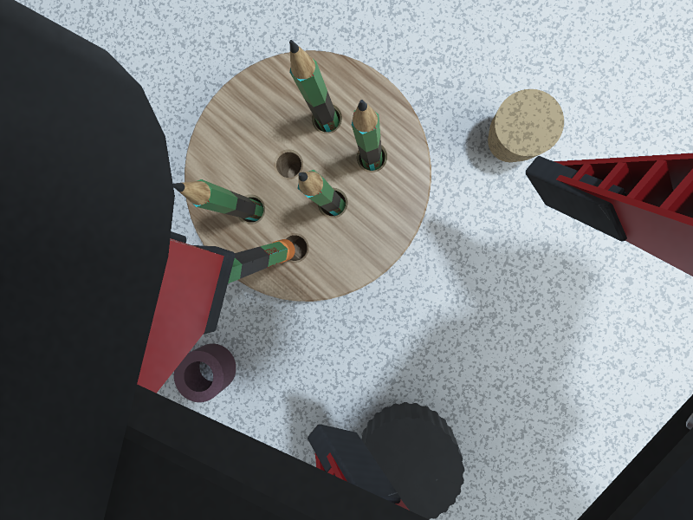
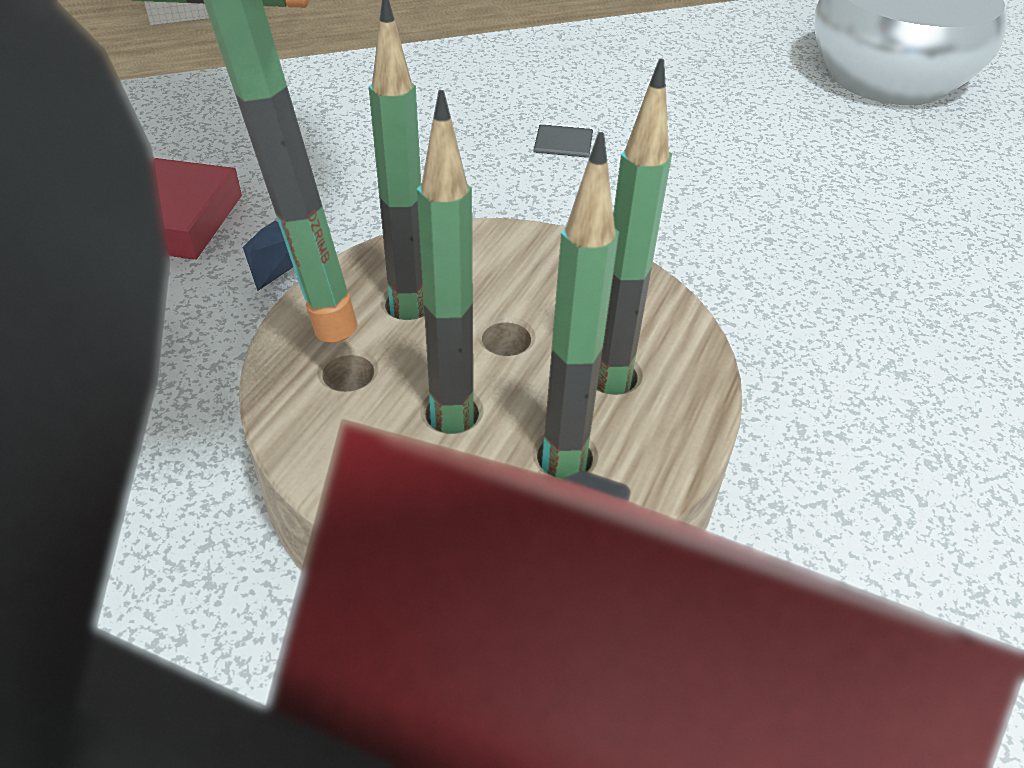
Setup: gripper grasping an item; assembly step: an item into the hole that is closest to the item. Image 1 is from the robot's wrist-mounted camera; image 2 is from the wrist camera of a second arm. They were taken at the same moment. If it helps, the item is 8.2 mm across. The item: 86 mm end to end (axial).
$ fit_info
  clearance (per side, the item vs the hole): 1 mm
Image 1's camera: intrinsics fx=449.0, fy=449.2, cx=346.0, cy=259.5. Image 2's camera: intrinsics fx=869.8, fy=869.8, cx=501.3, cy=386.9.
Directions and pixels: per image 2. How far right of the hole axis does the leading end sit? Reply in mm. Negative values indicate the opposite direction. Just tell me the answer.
-1
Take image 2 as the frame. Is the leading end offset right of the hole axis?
no
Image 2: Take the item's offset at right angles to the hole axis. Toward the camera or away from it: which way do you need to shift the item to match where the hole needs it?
Toward
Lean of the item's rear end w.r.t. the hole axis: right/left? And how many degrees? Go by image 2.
7° left
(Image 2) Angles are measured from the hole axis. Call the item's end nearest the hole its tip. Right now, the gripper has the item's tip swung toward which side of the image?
Right
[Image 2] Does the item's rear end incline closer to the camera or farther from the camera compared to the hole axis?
farther
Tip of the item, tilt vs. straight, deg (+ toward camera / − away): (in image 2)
5°
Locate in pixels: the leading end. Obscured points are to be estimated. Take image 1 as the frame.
x=285, y=249
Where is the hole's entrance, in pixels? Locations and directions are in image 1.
x=294, y=248
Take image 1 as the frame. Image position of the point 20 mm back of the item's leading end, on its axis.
x=266, y=256
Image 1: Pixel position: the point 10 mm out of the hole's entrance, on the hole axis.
x=288, y=247
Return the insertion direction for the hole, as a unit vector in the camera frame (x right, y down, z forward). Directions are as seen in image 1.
[0.10, -0.01, 1.00]
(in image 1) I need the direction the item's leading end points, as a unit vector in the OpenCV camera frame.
[0.19, -0.13, 0.97]
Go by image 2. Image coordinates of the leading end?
x=337, y=332
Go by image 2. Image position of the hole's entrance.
x=347, y=369
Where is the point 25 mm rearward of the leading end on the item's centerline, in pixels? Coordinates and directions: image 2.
x=302, y=219
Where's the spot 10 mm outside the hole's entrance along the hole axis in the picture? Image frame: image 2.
x=342, y=332
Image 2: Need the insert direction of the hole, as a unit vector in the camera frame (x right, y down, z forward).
[-0.02, 0.69, 0.72]
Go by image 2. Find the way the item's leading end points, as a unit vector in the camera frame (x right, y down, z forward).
[0.12, 0.73, 0.67]
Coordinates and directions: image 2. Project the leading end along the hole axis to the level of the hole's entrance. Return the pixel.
x=342, y=365
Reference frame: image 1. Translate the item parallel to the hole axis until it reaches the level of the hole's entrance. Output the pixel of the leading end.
x=290, y=249
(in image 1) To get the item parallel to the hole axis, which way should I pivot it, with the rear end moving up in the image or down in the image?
up
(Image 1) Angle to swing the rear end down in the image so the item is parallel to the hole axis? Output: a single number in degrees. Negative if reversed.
-7
